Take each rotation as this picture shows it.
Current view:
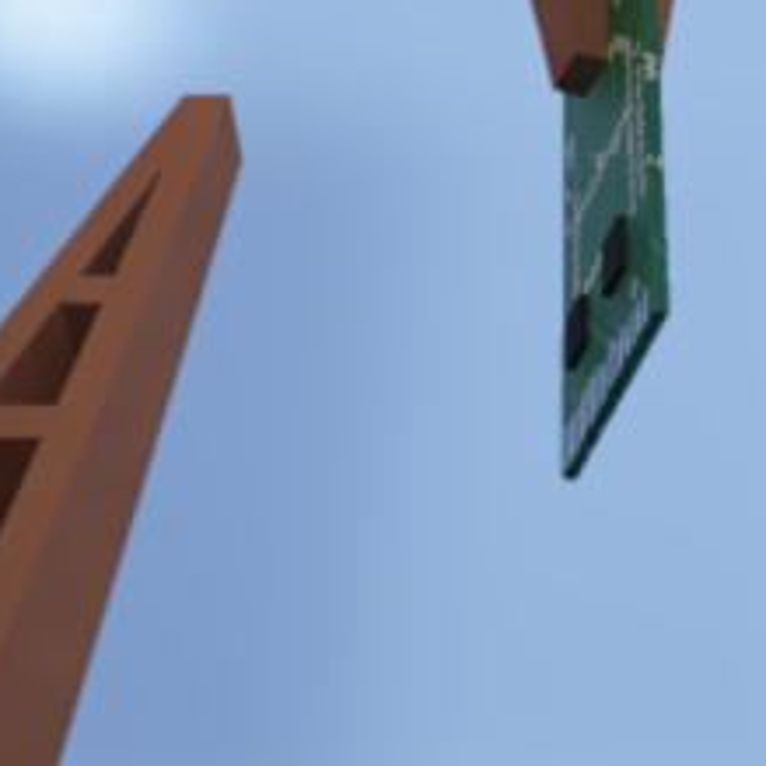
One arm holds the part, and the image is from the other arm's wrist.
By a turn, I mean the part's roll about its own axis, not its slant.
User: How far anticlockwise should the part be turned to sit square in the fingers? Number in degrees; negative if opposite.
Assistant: -7
